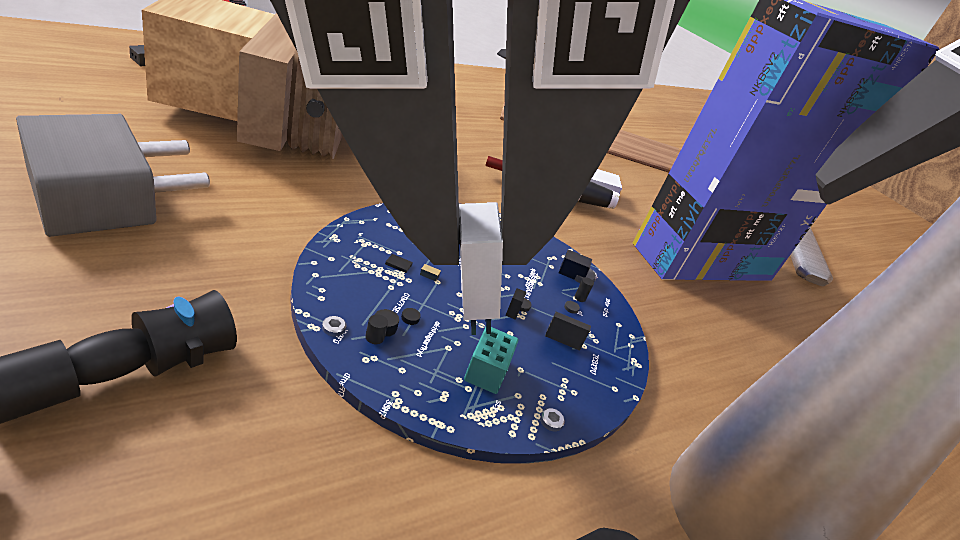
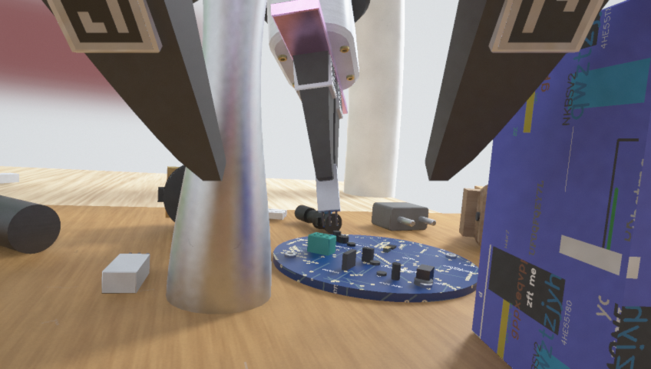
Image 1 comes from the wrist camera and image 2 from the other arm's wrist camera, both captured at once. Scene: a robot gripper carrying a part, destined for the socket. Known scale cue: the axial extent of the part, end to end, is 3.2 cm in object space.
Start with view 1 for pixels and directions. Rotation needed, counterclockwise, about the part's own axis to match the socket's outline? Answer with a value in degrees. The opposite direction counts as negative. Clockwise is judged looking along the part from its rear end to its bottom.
-22

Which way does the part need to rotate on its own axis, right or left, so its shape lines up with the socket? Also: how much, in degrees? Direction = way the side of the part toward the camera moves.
left, 22°

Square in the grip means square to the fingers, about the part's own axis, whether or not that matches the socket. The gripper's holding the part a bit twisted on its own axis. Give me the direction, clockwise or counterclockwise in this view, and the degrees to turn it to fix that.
Clockwise, 4°

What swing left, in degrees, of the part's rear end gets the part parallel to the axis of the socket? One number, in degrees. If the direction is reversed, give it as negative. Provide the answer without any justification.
-12

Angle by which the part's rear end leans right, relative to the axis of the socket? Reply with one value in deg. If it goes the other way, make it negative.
-12

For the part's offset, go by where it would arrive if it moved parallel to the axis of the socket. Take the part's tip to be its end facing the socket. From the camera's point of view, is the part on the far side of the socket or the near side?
The far side

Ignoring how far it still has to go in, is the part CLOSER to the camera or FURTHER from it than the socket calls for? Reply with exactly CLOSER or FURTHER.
FURTHER

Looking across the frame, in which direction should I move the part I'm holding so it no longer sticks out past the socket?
To the right.

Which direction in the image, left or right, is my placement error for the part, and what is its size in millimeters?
Left, 6 mm

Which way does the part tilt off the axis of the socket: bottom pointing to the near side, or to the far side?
far side
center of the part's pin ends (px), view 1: [479, 320]
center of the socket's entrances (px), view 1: [496, 346]
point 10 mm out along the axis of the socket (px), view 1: [509, 315]
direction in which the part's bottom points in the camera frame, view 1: [0.00, 0.67, 0.74]
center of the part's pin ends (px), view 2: [330, 226]
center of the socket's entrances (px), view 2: [322, 235]
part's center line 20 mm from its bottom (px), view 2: [327, 188]
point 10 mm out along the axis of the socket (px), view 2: [323, 215]
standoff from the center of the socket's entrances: 4 mm
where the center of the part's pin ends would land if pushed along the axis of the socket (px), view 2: [329, 233]
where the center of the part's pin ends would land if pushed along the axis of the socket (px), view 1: [475, 332]
